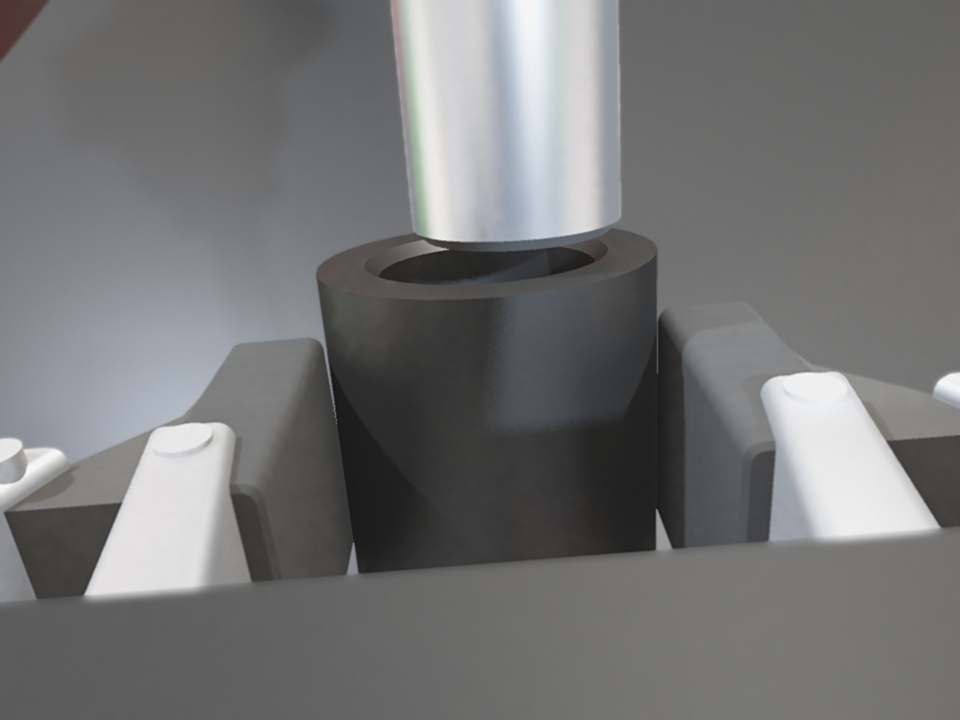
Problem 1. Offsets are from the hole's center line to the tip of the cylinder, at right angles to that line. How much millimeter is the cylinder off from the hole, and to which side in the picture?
3 mm to the right

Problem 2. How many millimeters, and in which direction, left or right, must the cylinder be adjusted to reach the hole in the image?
3 mm, left

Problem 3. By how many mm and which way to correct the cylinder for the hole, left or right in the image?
3 mm left

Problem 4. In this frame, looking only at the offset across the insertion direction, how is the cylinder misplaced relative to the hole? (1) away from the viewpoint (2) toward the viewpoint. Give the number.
2
